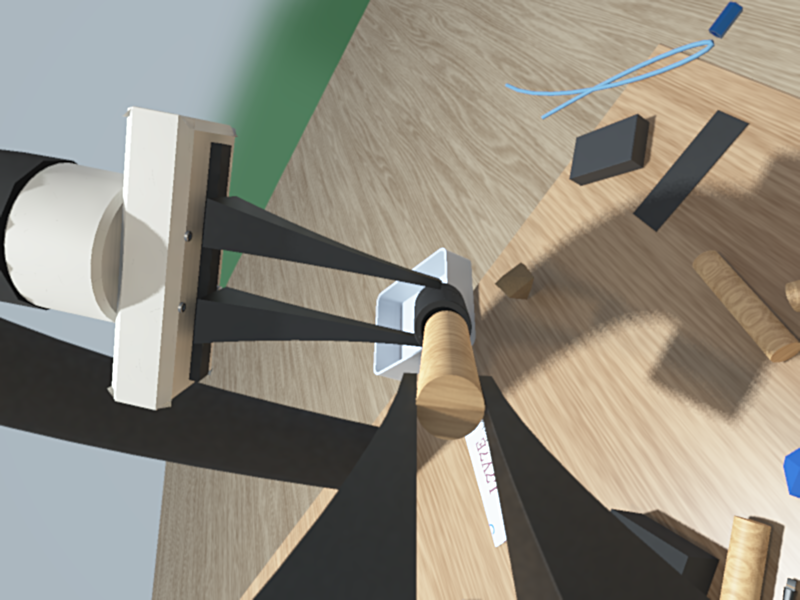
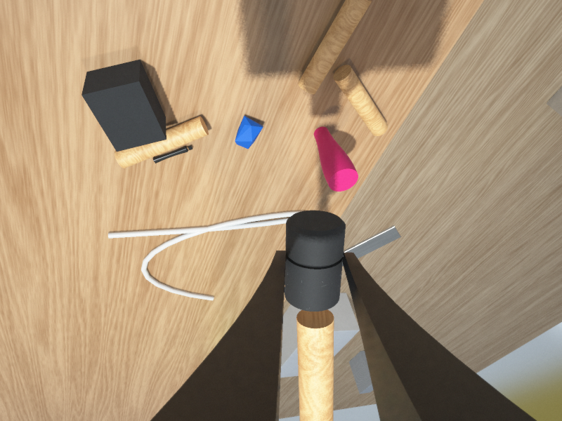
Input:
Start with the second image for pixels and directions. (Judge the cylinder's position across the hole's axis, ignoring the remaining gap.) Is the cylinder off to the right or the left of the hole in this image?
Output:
The right

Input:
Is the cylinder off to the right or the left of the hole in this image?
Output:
The right

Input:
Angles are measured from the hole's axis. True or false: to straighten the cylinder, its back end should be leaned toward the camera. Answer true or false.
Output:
false

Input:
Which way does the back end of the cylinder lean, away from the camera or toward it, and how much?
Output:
Toward the camera, 3 degrees.

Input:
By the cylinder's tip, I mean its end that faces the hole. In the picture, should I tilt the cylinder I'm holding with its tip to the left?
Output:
No

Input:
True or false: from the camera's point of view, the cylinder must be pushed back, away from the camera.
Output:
False

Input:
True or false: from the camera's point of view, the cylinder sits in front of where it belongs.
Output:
False
